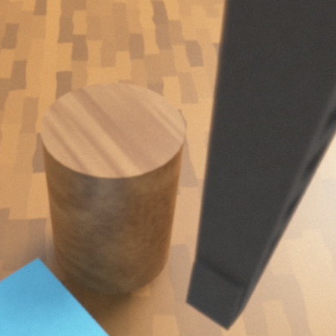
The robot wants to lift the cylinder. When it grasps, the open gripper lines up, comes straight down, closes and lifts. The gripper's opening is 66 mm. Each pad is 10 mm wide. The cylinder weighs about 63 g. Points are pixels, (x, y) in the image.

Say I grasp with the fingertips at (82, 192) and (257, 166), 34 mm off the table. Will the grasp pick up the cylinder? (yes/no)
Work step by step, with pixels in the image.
Way in: a finger hits the cylinder at (77, 142).
Answer: no
